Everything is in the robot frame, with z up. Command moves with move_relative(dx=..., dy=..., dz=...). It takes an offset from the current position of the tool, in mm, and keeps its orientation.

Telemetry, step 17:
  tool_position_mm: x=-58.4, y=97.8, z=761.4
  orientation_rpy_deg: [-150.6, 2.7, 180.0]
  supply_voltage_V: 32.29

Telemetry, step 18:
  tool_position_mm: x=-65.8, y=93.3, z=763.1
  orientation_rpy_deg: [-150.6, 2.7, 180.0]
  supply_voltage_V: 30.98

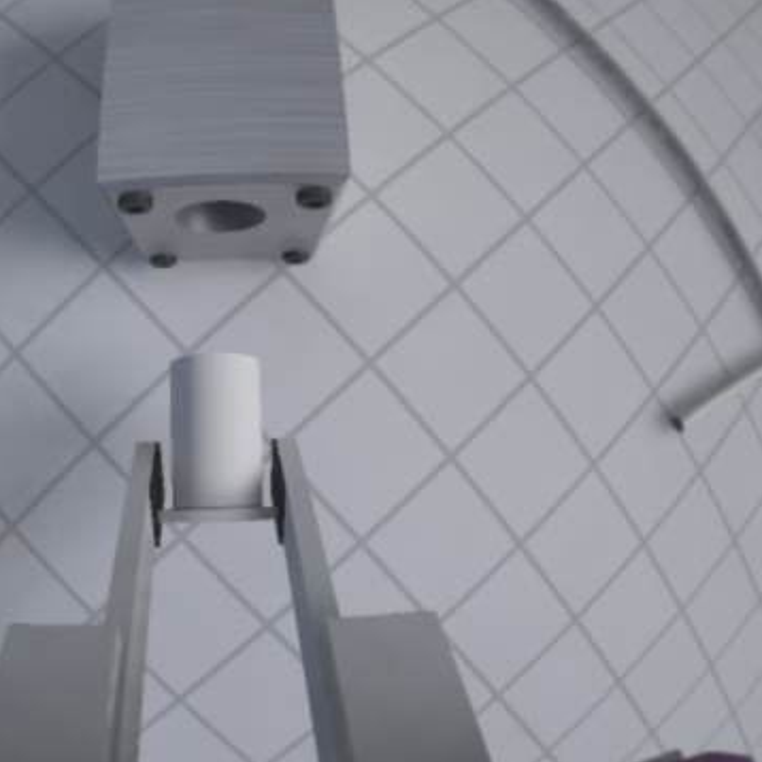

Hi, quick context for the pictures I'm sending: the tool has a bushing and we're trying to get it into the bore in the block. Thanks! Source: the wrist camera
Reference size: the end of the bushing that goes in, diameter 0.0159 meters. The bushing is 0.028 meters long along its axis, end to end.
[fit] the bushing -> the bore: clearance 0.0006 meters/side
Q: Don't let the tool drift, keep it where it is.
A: move_relative(dx=0.0, dy=0.0, dz=0.0)

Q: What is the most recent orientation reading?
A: [-150.6, 2.7, 180.0]

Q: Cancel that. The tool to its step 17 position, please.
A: move_relative(dx=7.4, dy=4.5, dz=-1.7)
